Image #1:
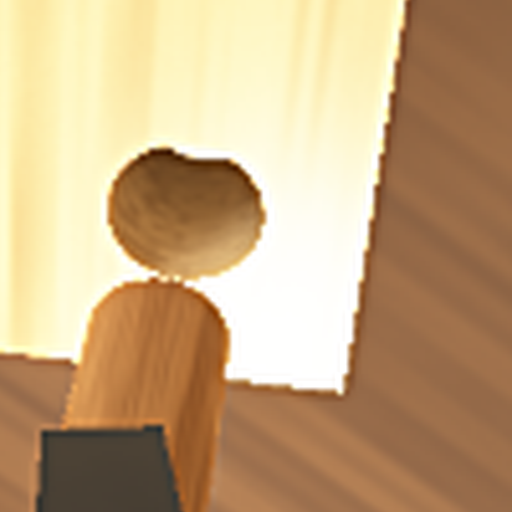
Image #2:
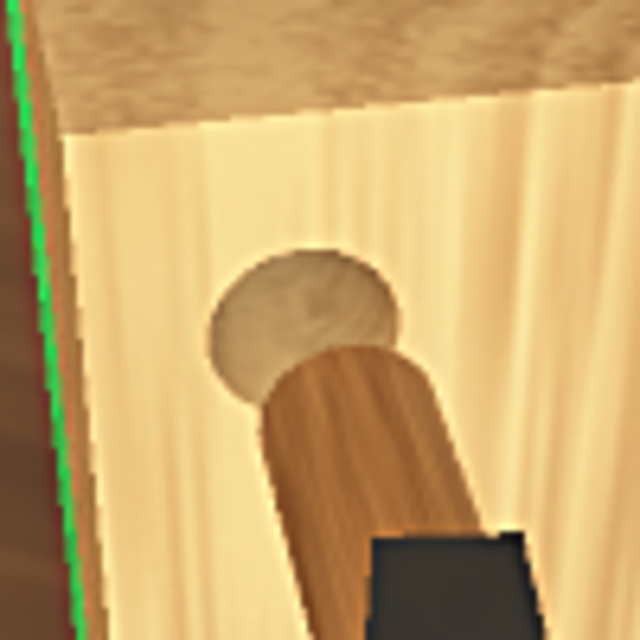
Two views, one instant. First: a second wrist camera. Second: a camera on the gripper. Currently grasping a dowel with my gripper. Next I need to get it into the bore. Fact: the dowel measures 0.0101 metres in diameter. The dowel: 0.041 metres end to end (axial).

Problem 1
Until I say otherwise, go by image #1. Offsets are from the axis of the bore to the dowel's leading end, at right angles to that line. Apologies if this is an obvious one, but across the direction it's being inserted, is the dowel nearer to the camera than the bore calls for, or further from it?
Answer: further

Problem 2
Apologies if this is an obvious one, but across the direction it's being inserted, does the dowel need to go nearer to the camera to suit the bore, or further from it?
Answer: nearer

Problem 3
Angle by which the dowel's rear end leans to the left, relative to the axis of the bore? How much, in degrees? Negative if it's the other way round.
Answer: 0
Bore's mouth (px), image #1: (185, 214)
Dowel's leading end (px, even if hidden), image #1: (161, 327)
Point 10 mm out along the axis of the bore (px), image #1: (168, 296)
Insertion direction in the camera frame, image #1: [0.16, -0.73, 0.67]
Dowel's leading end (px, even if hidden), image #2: (343, 407)
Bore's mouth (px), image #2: (304, 334)
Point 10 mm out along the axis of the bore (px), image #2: (336, 435)
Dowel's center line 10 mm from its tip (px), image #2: (378, 521)
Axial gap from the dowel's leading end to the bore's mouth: 10 mm
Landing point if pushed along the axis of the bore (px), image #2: (308, 300)
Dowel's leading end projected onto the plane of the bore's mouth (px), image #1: (179, 240)
